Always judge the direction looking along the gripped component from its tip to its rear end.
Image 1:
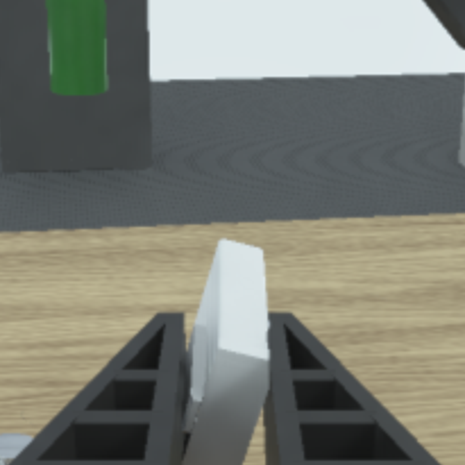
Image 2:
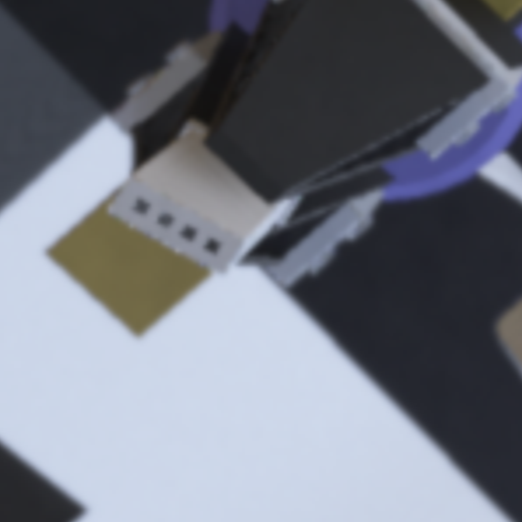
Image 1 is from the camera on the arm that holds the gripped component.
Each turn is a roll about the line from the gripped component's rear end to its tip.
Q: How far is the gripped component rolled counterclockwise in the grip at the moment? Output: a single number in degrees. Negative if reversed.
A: 15.4

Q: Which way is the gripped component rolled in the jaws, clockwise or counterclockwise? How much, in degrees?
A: Counterclockwise, 15.4°
